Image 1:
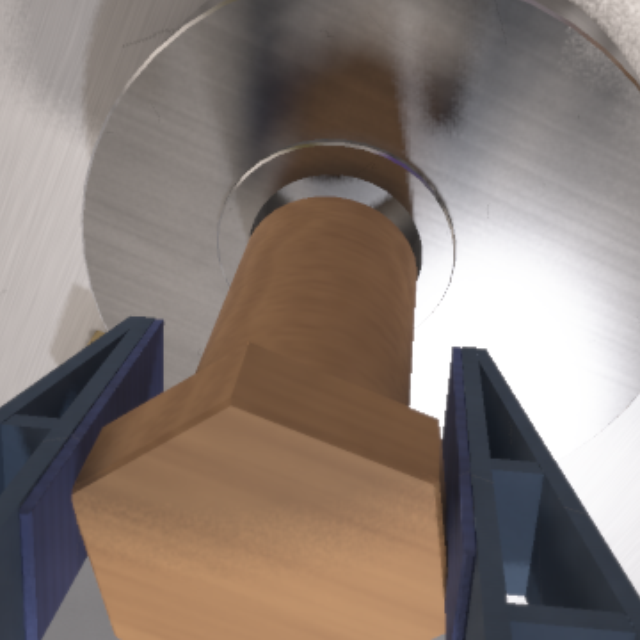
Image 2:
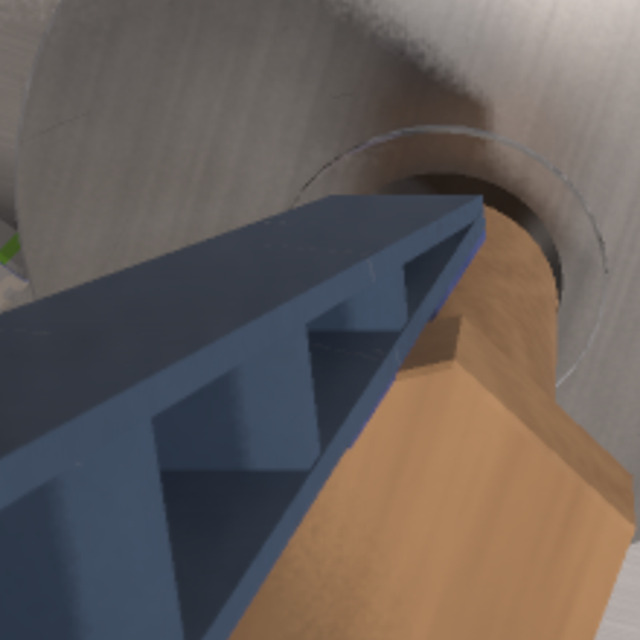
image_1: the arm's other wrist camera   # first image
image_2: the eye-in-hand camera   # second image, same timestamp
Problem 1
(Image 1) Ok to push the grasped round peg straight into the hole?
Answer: Yes. It's lined up and straight, so slide it straight in.
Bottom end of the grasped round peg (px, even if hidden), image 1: (331, 267)
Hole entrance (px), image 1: (335, 253)
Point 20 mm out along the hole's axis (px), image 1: (319, 324)
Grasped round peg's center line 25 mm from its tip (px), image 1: (310, 363)
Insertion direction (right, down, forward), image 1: [0.05, -0.46, 0.89]
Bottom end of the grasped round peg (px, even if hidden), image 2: (439, 300)
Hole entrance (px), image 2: (442, 284)
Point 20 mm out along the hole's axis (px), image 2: (427, 357)
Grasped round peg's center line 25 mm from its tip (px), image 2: (418, 399)
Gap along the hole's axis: 4.4 mm
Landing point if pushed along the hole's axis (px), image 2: (442, 285)
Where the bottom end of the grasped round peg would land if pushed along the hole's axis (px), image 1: (334, 253)
